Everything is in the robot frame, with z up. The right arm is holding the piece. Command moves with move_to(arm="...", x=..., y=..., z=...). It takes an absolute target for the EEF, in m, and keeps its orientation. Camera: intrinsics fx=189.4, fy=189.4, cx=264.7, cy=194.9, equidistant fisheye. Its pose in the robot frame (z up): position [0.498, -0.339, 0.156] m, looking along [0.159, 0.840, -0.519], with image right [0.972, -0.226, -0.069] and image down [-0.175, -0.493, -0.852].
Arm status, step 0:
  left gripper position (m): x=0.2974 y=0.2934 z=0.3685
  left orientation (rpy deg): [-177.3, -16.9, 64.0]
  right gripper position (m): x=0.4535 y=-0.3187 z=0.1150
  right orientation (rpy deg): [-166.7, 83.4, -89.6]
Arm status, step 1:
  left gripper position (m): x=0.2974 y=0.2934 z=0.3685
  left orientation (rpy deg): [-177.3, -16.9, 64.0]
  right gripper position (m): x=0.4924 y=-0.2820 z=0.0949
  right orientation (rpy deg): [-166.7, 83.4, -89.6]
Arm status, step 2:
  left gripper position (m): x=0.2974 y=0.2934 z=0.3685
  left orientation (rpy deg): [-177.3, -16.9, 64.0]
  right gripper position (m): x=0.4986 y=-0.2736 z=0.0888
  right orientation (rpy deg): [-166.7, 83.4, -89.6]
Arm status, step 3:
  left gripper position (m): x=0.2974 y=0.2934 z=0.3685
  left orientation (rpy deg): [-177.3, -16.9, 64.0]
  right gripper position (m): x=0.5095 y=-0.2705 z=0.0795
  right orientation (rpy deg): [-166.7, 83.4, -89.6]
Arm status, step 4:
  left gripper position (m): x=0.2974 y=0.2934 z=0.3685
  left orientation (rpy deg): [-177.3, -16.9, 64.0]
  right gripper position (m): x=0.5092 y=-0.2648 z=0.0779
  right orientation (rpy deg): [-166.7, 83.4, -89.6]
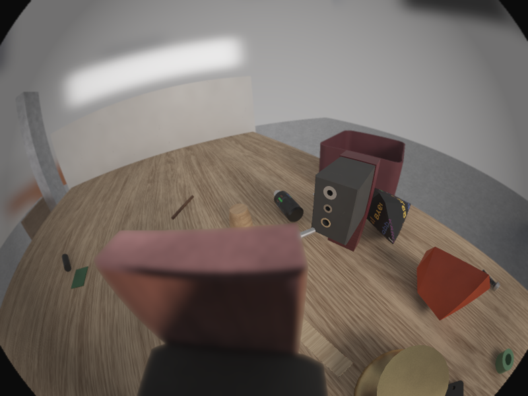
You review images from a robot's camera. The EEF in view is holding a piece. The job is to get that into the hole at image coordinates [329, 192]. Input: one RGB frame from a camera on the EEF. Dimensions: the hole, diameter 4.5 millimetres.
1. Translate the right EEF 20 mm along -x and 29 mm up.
move_to(arm="right", x=0.4892, y=-0.2648, z=0.1069)

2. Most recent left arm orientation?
[-177.3, -16.9, 64.0]

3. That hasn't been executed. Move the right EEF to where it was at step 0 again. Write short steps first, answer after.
Now at x=0.5092 y=-0.2648 z=0.0779
Move by x=-0.0557 y=-0.0539 z=0.0371
x: 0.5092 - 0.0557 = 0.4535
y: -0.2648 - 0.0539 = -0.3187
z: 0.0779 + 0.0371 = 0.1150
So: move_to(arm="right", x=0.4535, y=-0.3187, z=0.1150)

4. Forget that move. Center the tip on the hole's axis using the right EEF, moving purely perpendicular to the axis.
move_to(arm="right", x=0.5079, y=-0.2628, z=0.0930)
